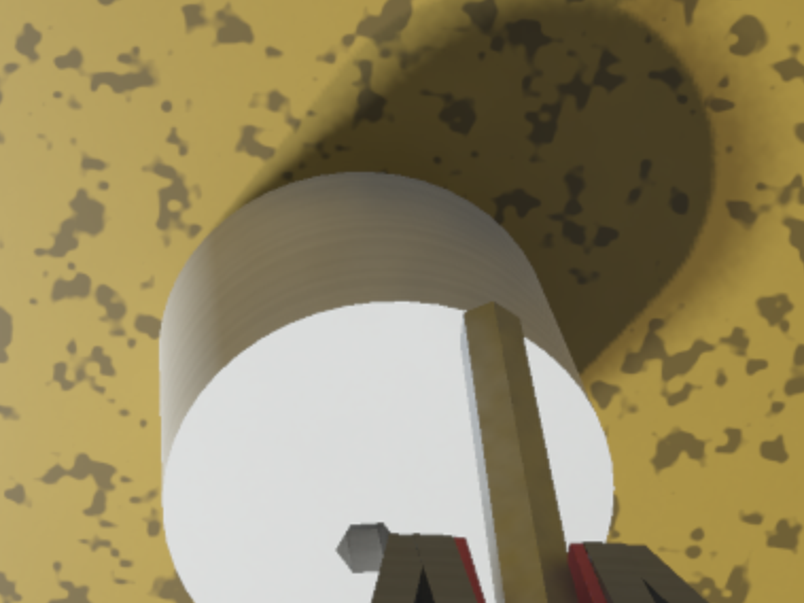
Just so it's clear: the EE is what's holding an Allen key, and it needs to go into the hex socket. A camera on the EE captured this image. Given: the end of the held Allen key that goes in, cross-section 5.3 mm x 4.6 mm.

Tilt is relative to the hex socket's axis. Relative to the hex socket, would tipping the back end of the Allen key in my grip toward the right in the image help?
Yes
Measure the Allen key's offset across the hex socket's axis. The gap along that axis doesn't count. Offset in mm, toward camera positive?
19.1 mm
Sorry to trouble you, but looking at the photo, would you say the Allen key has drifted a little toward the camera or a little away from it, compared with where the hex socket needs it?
toward
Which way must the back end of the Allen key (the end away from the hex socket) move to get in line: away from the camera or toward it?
Away from the camera
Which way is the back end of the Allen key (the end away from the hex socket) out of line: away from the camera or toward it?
Toward it
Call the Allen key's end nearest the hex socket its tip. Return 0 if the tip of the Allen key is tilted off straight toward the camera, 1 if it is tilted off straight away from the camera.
1
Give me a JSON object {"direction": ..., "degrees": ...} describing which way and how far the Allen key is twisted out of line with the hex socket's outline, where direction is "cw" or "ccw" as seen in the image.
{"direction": "ccw", "degrees": 22}
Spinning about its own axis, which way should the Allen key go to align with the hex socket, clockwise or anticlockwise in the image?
It should go clockwise.
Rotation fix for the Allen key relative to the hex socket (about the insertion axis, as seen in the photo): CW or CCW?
CW
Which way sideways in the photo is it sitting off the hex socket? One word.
right
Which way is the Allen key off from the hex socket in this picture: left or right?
right
